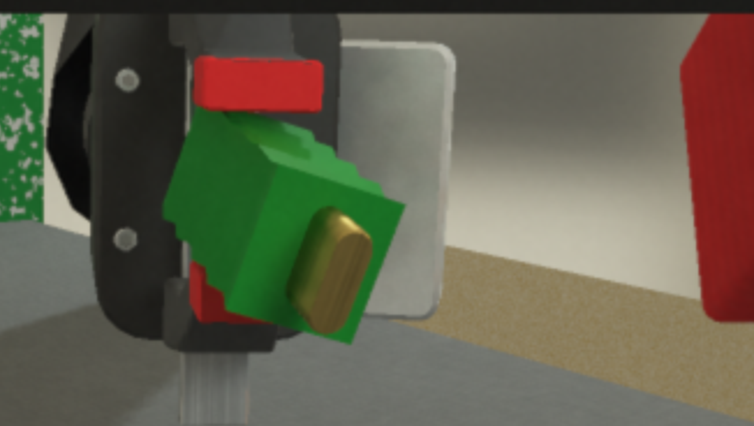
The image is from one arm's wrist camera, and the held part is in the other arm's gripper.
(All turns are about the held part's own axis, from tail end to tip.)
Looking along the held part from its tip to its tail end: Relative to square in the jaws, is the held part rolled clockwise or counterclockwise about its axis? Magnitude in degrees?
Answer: 16° clockwise

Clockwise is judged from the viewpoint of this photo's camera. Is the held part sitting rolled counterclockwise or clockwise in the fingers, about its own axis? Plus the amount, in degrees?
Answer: 16° clockwise

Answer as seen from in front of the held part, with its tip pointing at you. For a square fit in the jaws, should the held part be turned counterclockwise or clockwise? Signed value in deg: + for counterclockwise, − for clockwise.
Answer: 16

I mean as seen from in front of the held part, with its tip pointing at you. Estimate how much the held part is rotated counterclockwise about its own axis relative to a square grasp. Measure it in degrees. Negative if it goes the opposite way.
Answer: -16
